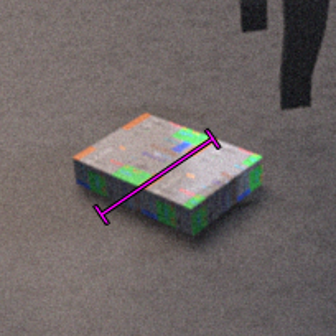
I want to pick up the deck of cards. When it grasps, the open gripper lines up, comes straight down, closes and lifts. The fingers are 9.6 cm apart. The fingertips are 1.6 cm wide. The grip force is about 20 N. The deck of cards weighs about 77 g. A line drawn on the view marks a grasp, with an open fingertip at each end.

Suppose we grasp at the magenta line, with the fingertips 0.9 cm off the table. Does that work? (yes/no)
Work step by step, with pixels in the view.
Open fingertips: (101, 214) and (212, 138)
Way in: clear.
The fingers overlap it by 0.8 cm from their tips.
Width at the pads: 6.2 cm
Once gripped, the pads press on it head-on.
Weight: about 77 g
Center of mass: (167, 170), 0.1 cm horizontally from the middle of where it's gripped
The pads can hold that.
Answer: yes
